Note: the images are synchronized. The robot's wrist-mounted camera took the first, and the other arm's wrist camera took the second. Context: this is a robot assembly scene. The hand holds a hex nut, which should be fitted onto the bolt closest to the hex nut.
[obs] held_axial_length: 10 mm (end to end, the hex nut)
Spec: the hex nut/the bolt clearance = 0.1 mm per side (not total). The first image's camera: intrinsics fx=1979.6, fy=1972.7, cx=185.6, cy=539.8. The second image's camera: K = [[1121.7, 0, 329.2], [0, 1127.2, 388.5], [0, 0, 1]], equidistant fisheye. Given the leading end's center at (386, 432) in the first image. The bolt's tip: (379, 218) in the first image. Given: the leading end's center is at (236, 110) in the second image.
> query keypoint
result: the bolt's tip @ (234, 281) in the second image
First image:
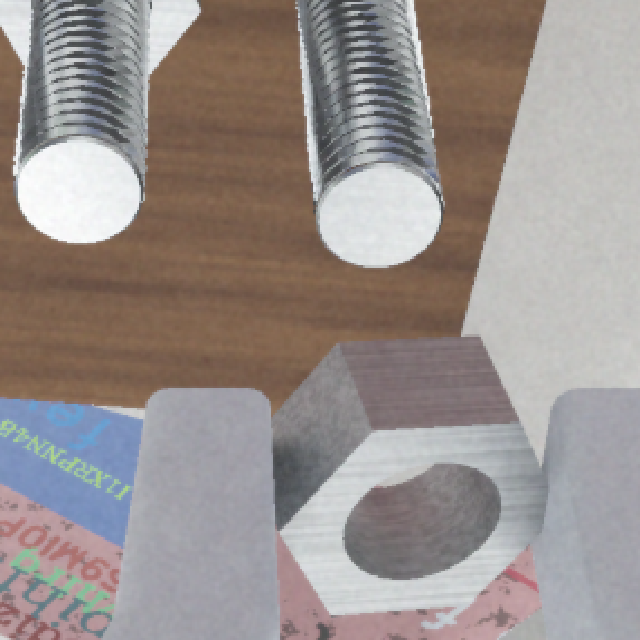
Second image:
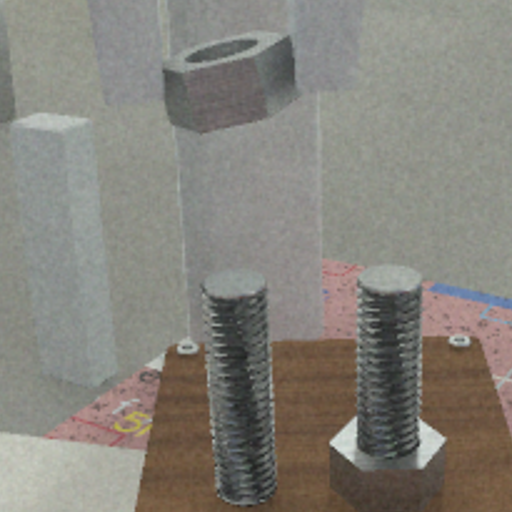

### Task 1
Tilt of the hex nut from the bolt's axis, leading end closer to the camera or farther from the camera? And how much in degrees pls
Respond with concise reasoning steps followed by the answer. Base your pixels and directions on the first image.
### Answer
Leading end at (386, 432)
10 mm back along its center line: (421, 521)
If it were straight, that would be at (395, 521)
The difference has a component of 4.4 px farther from the camera
At about 9.5 px/mm, that's 4.4 / 9.5 = 0.5 mm
Its back end leans asin(0.5 / 10) = 3° that way, so its leading end points closer to the camera
Answer: closer, 3°

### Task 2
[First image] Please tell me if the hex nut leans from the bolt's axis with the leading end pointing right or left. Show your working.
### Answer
Leading end at (386, 432)
10 mm back along its center line: (421, 521)
If it were straight, that would be at (395, 521)
The difference has a component of 25.9 px right
At about 13.5 px/mm, that's 25.9 / 13.5 = 1.9 mm
Its back end leans asin(1.9 / 10) = 11° that way, so its leading end points left
Answer: left

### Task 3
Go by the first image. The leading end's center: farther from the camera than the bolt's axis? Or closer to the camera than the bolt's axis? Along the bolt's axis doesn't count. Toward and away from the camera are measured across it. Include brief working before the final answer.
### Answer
The first image: leading end at (386, 432), bolt at (379, 218)
The second image: leading end at (236, 110), bolt at (234, 281)
Let g be the gap along the axis, d the offset away from the first image's camera, and s the offset to the right in the first image
s ≈ -1.5 mm
In the first image it looks 16.5 mm out along the axis: 0.59 g + 0.81 d + 0.01 s = 16.5
In the second image it looks 27.6 mm out along the axis: 0.92 g + 0.4 d - 0.08 s = 27.6
Solving: g = 30.7 mm, d = -2.0 mm
Answer: closer

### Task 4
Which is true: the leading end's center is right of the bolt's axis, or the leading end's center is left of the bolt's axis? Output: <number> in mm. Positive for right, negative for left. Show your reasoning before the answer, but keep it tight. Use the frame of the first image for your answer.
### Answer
Leading end at (386, 432), bolt at (379, 218)
Gap along the axis ≈ 31.0 mm
Pushed straight on, it lands at (361, 200)
Its miss has a component of 16.4 px left
Scale that way ≈ 11.25 px/mm
Offset = 16.4 / 11.25 = 1.5 mm
Answer: -1.5
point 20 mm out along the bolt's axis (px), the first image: (396, 361)
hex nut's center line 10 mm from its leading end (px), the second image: (221, 51)
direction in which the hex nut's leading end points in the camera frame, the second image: [0.21, 0.85, 0.49]
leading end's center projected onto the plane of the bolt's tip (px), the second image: (245, 285)
